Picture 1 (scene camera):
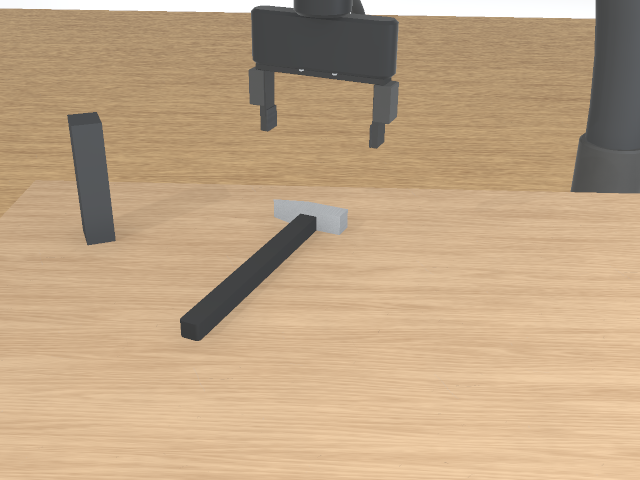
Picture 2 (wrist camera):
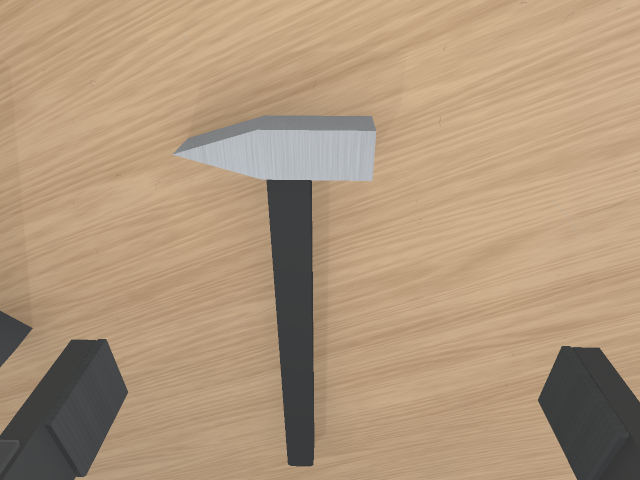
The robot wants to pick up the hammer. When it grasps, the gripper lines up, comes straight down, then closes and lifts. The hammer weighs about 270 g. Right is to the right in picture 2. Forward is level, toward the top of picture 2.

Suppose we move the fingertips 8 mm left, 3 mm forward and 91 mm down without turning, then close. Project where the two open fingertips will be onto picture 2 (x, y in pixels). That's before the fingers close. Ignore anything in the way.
(192, 197) and (436, 198)

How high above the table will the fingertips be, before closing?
19 mm

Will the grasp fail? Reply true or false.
true
